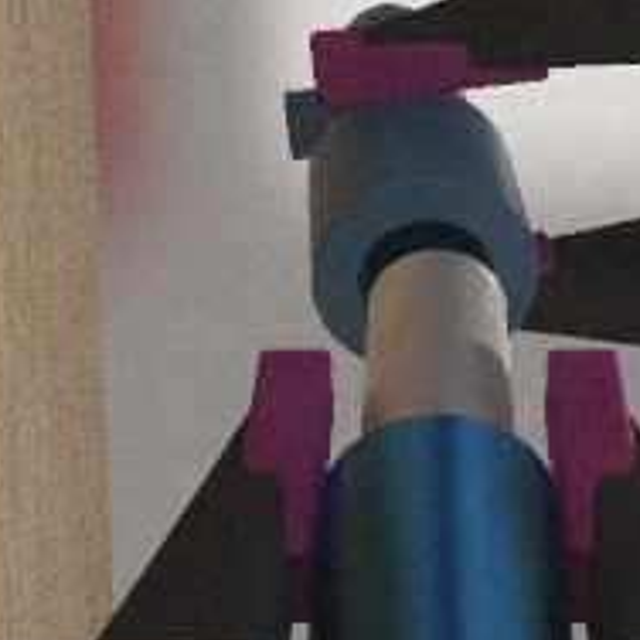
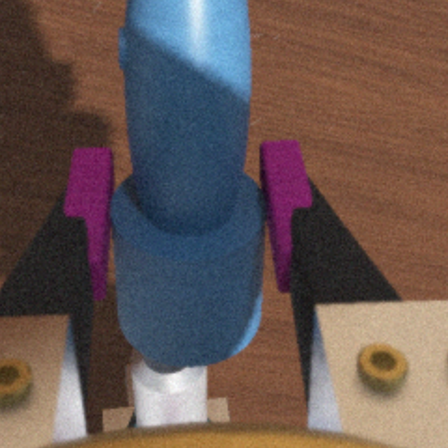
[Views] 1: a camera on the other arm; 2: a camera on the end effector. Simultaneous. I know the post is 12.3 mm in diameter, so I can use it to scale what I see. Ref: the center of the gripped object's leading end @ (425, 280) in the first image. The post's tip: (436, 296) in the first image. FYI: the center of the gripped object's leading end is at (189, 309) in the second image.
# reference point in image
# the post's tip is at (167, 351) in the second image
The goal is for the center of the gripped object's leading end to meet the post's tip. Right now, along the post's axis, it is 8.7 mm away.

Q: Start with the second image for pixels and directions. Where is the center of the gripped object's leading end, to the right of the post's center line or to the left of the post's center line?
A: right
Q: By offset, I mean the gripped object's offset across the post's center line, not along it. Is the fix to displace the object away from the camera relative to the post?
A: No
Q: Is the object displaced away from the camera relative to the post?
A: Yes
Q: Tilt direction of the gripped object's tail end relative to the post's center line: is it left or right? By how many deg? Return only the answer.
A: 1° right
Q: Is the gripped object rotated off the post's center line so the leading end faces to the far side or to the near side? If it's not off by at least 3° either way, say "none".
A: near side
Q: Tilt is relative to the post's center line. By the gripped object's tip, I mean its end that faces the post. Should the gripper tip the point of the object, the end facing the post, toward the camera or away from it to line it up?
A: Away from it
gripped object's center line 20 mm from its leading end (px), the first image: (410, 184)
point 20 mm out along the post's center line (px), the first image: (435, 189)
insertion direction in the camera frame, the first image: [0.01, 0.54, -0.84]
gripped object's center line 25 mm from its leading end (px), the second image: (188, 183)
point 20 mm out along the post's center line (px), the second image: (163, 268)
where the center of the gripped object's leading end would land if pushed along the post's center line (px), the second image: (190, 344)
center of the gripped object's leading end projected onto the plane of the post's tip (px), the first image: (425, 330)
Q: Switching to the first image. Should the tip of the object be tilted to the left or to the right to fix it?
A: The tip should be tilted to the left.
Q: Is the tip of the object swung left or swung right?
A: It's swung right.
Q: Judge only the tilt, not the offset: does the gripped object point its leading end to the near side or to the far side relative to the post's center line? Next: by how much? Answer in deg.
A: 1° to the near side
